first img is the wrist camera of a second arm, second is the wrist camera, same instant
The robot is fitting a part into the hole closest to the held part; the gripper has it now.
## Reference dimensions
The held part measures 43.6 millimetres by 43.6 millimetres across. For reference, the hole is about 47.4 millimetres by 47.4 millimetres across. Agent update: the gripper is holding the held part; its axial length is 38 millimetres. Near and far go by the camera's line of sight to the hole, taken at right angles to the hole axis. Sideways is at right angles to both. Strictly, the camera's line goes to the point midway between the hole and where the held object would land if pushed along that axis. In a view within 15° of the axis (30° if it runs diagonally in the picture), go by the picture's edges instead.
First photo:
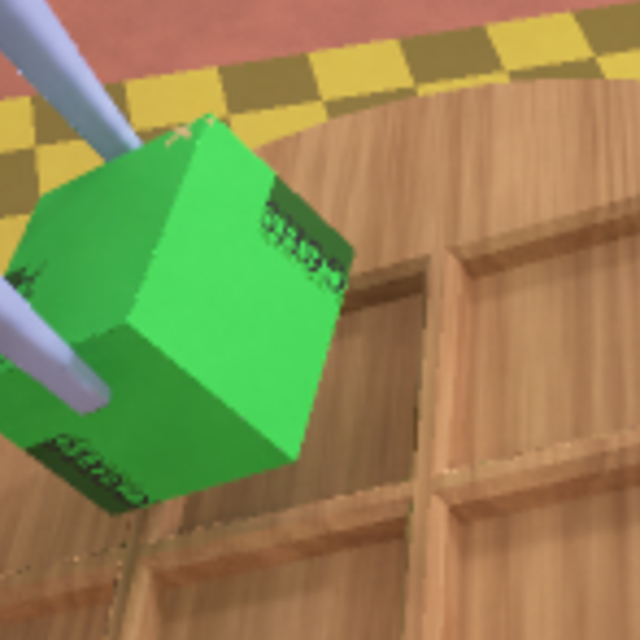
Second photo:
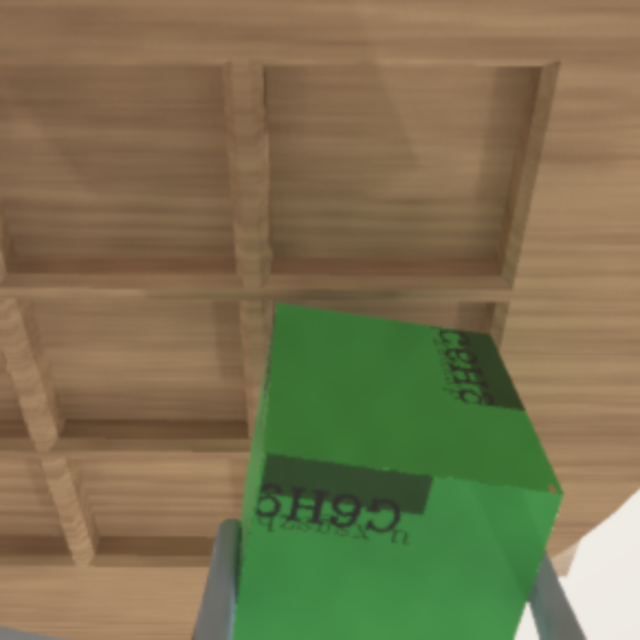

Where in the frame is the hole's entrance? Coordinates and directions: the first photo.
[291, 392]

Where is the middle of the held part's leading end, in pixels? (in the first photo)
[235, 382]

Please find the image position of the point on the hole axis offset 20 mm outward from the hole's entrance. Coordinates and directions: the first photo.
[237, 319]

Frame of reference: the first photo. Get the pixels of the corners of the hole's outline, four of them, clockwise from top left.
[196, 326], [420, 263], [404, 472], [152, 531]

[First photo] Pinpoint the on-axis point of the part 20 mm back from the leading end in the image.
[155, 315]

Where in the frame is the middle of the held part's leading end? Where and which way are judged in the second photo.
[363, 409]

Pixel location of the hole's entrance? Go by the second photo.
[378, 383]

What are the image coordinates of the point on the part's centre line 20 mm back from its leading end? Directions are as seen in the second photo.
[373, 490]

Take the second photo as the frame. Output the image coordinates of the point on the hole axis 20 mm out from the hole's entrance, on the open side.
[388, 470]

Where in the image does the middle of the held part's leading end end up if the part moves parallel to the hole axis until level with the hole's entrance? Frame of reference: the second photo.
[360, 367]

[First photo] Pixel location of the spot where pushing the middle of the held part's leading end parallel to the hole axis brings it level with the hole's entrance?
[262, 418]

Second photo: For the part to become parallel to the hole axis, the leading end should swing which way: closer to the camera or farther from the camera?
Closer

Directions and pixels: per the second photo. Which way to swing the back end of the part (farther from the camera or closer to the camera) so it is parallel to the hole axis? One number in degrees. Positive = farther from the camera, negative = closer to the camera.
14

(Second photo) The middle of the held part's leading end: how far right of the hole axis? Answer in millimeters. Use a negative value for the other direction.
-3.8

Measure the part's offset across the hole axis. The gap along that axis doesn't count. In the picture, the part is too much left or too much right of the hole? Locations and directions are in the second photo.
Too much left

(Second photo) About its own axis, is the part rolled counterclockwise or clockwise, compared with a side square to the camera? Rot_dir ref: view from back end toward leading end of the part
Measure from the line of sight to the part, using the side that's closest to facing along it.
Clockwise

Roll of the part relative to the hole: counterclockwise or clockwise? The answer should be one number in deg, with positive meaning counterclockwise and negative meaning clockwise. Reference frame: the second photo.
-9

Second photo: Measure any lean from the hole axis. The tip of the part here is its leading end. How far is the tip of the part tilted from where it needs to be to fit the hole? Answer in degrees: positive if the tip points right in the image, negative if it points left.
-2°

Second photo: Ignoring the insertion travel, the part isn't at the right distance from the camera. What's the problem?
It's too close to the camera.

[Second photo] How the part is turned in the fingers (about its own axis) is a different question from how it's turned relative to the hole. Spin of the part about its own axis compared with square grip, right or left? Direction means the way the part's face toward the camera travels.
Right

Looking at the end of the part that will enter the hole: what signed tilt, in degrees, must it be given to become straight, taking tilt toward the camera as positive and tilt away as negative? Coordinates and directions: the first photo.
-8°

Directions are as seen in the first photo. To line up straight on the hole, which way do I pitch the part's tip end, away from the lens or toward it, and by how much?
Away from the lens, 8°
